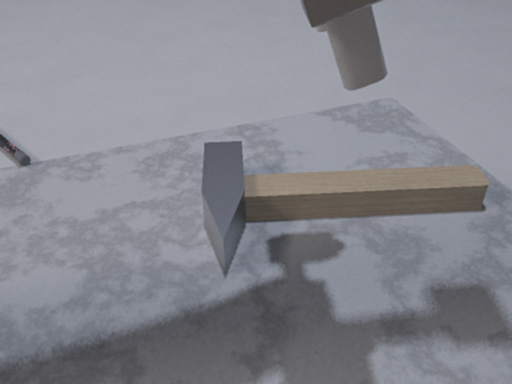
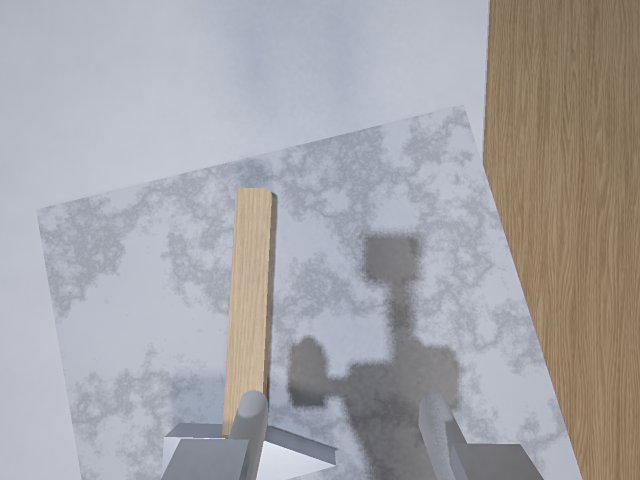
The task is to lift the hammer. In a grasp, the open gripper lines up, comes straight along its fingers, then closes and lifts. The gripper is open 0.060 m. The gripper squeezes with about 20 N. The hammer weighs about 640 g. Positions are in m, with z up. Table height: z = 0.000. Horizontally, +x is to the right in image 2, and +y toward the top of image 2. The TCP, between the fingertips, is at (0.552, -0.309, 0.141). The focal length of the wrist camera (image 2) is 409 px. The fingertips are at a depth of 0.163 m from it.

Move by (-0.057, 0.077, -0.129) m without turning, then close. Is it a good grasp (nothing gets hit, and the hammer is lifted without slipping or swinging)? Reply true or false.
false

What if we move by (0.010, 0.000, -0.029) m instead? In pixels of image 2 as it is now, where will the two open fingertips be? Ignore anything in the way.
(298, 392) and (426, 394)

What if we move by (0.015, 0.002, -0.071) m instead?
(310, 371) and (415, 372)

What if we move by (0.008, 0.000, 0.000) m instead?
(289, 409) and (439, 412)

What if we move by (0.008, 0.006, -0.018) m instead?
(292, 383) and (427, 385)
